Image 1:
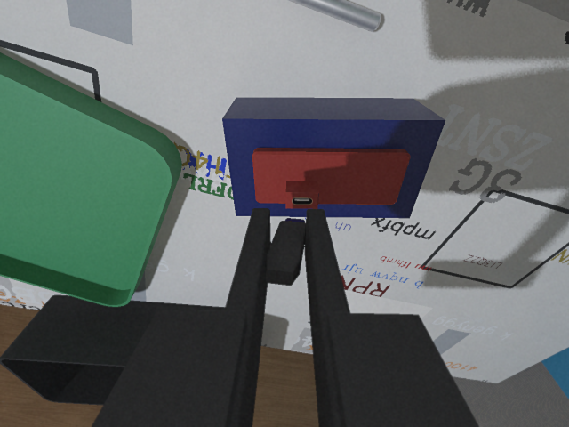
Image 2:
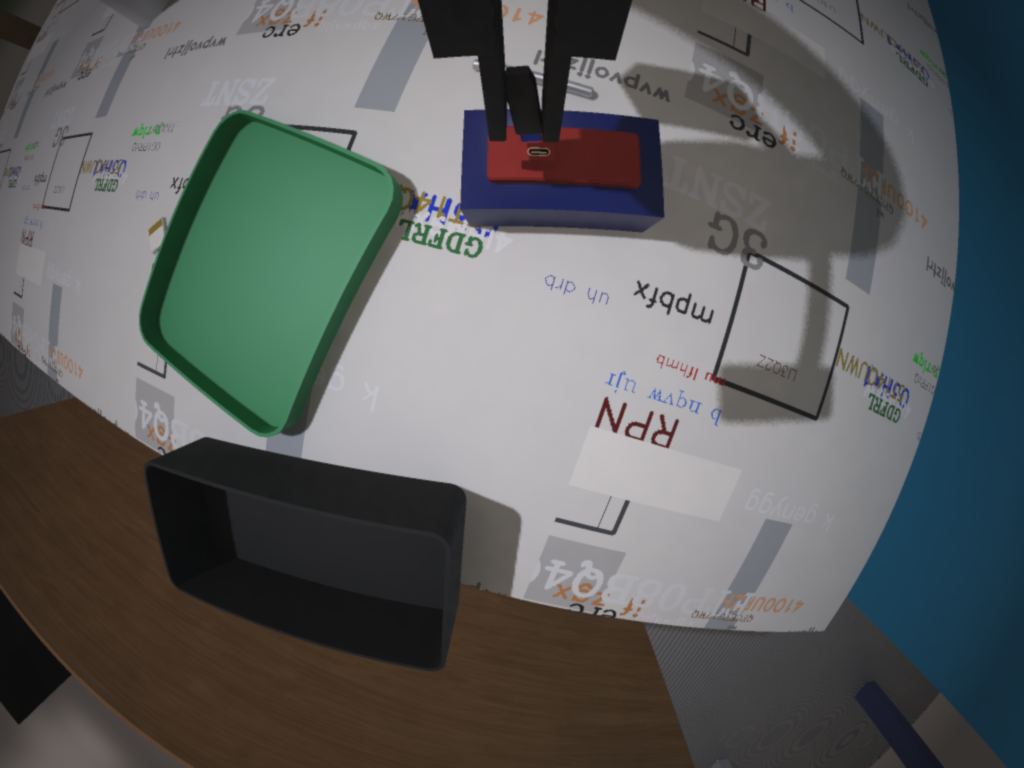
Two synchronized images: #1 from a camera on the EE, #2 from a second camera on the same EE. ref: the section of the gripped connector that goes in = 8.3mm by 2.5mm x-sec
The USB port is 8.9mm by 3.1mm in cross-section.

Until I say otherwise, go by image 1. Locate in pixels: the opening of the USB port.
(302, 201)
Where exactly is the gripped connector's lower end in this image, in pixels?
(295, 221)
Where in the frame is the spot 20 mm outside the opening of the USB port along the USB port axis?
(304, 230)
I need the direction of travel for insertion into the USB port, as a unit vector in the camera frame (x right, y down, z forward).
[0.02, -0.60, 0.80]
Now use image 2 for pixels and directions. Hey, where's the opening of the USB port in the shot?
(538, 151)
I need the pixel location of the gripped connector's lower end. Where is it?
(531, 139)
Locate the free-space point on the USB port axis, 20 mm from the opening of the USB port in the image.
(540, 132)
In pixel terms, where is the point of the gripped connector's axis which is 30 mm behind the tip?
(521, 88)
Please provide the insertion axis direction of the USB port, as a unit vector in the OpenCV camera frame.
[0.02, -0.16, 0.99]
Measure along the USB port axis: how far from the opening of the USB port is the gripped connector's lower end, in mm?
13.9 mm
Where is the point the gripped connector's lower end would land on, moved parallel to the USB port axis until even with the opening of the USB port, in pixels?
(530, 152)
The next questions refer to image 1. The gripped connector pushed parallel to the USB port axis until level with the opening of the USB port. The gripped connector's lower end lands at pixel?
(294, 201)
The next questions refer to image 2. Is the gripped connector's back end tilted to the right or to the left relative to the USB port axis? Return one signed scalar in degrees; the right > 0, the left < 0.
-9
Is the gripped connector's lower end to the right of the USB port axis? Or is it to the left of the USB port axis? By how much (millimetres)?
left, 3.3 mm
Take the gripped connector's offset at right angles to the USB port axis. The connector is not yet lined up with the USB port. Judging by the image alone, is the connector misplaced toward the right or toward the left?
Toward the left
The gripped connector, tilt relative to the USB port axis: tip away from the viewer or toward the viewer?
toward
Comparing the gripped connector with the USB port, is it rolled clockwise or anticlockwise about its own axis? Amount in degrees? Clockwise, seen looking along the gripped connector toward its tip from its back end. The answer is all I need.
0°
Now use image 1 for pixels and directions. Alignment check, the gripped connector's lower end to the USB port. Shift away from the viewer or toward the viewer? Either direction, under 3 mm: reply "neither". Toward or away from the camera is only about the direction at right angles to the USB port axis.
neither
